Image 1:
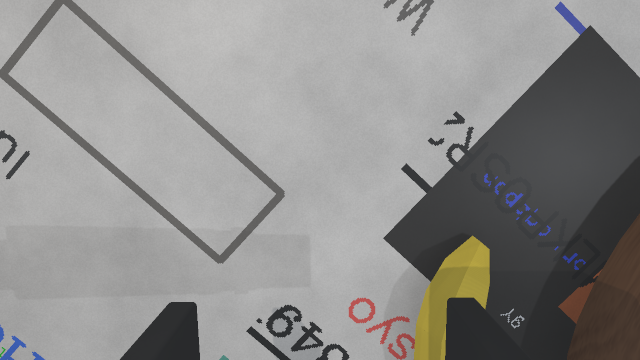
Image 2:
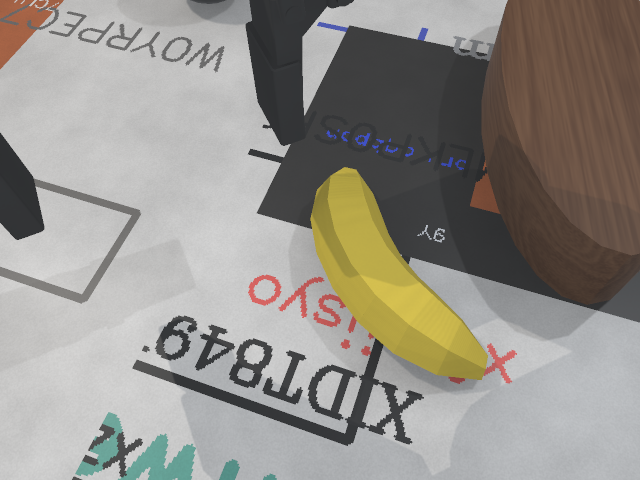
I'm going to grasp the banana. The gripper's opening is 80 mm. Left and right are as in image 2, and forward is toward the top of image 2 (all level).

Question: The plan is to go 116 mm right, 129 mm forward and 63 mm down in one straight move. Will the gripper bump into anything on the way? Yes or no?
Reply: Yes
